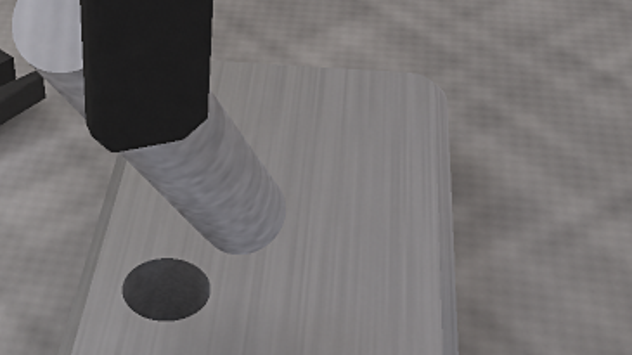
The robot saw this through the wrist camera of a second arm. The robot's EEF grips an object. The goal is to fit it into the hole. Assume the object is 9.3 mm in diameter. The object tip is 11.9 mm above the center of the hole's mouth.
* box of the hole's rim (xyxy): [122, 258, 210, 321]
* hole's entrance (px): [166, 288]
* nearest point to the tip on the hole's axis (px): [164, 210]
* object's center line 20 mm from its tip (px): [182, 142]
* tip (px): [242, 212]

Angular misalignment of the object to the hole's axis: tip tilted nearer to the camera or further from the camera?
further

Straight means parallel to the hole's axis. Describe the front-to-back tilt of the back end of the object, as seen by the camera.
Leaning toward the camera

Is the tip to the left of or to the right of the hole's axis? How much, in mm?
8.2 mm right
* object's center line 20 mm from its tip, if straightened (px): [249, 51]

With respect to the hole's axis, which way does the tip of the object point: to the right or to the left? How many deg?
17° right
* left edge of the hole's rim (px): [122, 288]
